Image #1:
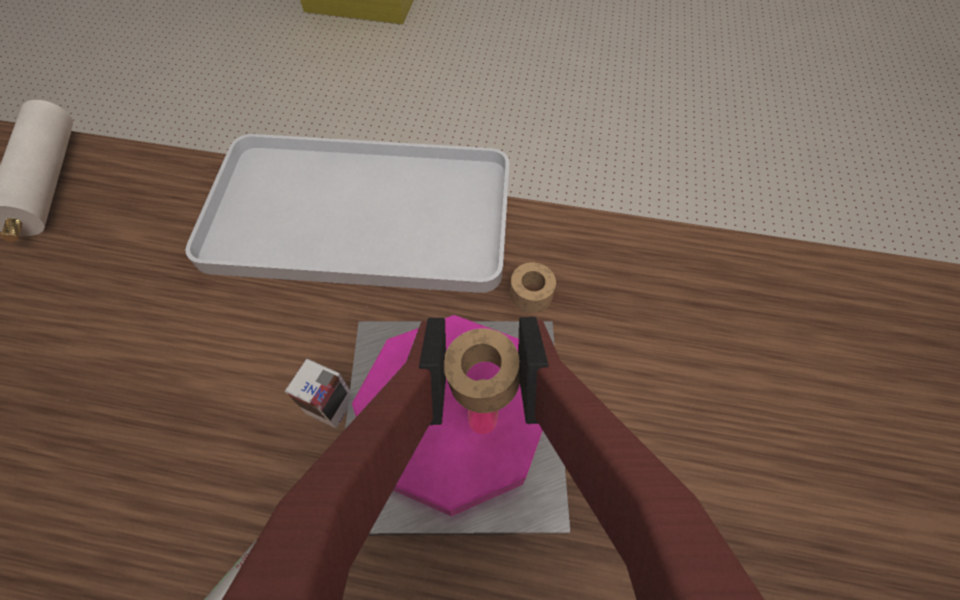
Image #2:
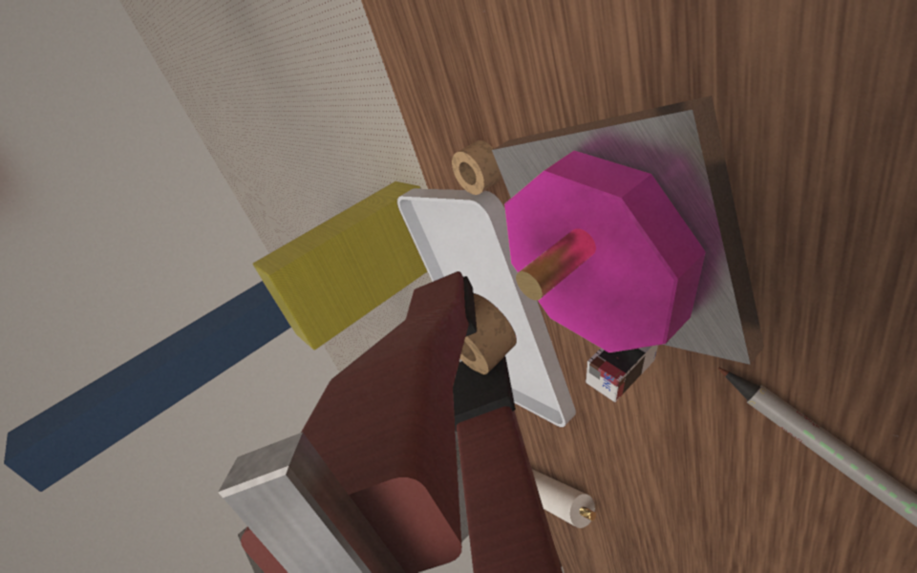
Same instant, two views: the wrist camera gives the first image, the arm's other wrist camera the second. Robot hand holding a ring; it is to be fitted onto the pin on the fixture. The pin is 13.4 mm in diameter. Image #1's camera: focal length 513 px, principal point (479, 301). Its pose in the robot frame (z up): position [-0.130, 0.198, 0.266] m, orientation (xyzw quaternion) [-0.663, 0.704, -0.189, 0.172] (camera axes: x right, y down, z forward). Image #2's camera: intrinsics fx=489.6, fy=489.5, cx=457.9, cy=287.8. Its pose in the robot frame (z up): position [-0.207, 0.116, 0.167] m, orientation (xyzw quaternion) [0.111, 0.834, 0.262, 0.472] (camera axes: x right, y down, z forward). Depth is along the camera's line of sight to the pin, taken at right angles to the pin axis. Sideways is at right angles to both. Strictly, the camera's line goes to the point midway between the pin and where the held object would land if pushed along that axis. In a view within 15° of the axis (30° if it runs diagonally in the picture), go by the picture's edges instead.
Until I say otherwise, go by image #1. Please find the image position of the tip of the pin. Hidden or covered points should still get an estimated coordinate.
(483, 395)

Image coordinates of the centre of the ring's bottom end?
(484, 379)

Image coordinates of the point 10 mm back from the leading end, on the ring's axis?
(482, 368)

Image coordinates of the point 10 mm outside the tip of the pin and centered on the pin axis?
(484, 386)

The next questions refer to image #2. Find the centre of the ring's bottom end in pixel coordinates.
(490, 319)

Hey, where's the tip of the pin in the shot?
(528, 286)

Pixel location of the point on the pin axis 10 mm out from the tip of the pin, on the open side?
(511, 300)

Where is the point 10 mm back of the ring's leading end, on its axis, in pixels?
(471, 337)

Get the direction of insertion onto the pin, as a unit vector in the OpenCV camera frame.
[0.73, -0.54, 0.42]

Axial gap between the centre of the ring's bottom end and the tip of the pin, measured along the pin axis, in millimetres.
22.6 mm

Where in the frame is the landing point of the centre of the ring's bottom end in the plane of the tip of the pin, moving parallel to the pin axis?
(531, 286)

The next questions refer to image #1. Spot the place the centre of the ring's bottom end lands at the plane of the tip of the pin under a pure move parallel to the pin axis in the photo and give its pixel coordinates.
(483, 399)

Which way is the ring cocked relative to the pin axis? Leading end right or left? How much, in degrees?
5.4° right

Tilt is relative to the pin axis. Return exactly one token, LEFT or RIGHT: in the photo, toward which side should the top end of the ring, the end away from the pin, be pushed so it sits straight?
RIGHT

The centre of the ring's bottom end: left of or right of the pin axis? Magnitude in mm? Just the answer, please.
0.1 mm right

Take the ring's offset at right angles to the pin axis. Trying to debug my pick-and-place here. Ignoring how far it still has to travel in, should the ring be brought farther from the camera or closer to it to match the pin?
Farther

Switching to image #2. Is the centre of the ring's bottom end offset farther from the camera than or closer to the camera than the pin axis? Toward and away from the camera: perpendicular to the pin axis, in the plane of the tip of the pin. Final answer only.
Closer

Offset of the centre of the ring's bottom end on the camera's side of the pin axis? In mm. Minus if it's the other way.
1.6
